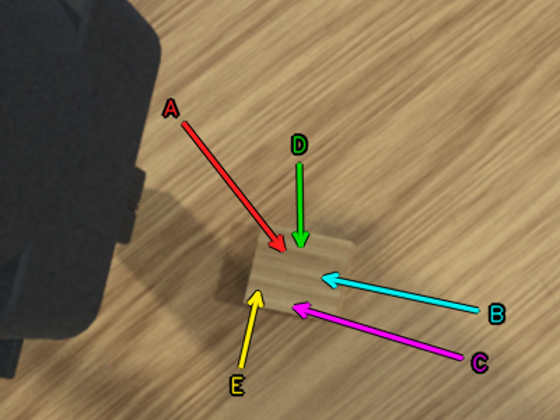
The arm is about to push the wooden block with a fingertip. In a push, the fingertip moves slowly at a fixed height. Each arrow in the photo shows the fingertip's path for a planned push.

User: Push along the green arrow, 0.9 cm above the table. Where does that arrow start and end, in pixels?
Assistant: From [299, 164] to [300, 244]

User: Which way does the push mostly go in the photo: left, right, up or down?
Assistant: down

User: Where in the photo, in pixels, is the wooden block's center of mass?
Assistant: [300, 273]

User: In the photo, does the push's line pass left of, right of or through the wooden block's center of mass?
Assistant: Through it

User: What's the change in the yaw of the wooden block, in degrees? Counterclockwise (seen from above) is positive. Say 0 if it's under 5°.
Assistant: 0
